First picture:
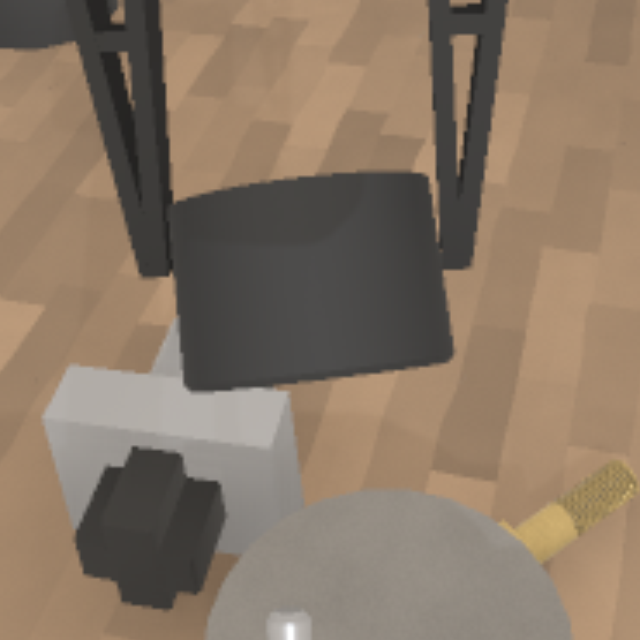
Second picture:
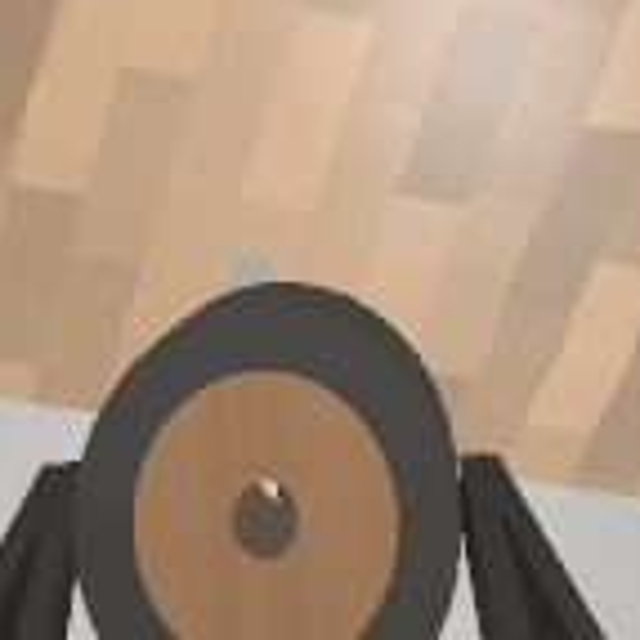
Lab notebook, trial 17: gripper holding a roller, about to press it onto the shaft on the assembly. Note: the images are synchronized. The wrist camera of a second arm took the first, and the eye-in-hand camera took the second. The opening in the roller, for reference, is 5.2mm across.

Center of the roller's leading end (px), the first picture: [320, 377]
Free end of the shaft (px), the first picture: [288, 610]
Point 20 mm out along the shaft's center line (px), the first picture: [283, 415]
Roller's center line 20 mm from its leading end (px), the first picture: [298, 196]
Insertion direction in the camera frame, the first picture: [0.02, 0.97, -0.22]
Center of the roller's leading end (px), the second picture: [286, 468]
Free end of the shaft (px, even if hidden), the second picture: [242, 406]
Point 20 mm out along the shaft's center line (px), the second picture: [239, 448]
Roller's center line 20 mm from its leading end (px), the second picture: [265, 519]
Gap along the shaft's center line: 24.0 mm
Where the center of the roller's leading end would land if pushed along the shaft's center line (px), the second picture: [283, 415]
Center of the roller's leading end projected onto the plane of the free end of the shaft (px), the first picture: [327, 612]

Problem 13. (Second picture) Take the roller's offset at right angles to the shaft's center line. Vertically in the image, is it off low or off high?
Low

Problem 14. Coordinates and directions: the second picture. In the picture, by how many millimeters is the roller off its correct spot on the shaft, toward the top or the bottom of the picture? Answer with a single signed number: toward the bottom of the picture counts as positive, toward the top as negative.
+0.8 mm

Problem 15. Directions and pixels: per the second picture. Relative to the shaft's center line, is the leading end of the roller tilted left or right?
Right

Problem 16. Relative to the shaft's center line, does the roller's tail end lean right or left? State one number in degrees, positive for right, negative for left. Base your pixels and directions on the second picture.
-5

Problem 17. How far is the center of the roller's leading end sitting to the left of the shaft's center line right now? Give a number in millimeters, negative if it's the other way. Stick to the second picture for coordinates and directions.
-4.2

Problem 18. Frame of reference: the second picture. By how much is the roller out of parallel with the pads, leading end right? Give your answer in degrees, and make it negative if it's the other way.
5

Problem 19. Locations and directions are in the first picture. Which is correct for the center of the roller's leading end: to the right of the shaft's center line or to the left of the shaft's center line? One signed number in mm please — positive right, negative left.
4.1

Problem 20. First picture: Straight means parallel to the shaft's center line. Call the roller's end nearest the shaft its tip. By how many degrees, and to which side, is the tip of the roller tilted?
5° to the right

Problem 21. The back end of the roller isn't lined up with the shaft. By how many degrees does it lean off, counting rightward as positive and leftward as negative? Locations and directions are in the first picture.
-5°
